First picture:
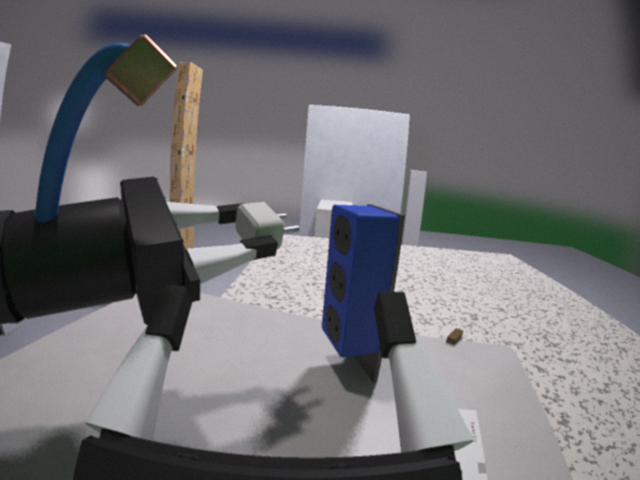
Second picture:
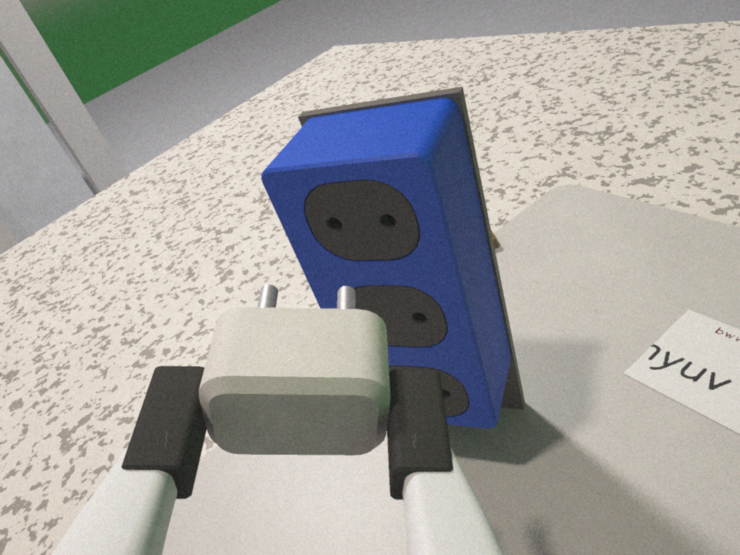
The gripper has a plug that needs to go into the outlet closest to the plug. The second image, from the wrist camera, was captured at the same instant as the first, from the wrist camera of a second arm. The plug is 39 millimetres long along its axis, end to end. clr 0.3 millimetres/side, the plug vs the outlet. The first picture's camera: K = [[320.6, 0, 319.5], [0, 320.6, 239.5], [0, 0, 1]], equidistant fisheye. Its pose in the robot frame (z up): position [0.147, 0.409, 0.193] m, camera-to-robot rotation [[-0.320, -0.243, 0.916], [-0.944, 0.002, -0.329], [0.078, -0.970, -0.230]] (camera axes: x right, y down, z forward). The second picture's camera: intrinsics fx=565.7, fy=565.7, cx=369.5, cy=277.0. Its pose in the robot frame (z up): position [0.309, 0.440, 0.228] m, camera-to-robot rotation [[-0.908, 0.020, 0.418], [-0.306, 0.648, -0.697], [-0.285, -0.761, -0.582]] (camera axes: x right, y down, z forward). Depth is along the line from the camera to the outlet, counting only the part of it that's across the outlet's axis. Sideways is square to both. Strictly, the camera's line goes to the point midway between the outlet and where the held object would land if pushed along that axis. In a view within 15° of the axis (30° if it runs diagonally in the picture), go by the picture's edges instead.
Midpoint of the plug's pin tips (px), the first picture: (291, 222)
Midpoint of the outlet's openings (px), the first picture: (341, 234)
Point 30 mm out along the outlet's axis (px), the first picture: (306, 234)
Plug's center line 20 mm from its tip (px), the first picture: (268, 225)
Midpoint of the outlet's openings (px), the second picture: (360, 223)
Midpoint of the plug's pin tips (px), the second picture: (308, 290)
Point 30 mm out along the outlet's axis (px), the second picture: (324, 285)
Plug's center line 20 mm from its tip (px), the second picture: (302, 351)
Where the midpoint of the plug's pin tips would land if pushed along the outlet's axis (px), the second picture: (366, 192)
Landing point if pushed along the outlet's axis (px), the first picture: (345, 223)
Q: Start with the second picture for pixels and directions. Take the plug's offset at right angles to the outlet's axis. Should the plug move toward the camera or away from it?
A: away
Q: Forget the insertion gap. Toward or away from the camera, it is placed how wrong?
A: Too much toward the camera
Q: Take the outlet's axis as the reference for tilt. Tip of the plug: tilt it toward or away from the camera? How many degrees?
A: Toward, 10.6°
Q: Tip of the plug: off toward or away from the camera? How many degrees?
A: Away, 10.6°
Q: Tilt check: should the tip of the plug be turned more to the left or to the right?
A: right
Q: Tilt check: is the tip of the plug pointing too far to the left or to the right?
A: left
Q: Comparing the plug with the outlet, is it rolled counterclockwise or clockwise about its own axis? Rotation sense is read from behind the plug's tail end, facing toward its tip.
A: Clockwise
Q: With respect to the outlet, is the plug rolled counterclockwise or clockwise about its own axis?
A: Clockwise
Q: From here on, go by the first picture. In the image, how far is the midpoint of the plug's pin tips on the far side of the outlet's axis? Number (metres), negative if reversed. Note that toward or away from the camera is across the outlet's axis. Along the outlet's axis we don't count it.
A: -0.0078
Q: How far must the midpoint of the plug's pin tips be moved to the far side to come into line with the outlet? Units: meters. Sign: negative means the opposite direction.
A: +0.0078
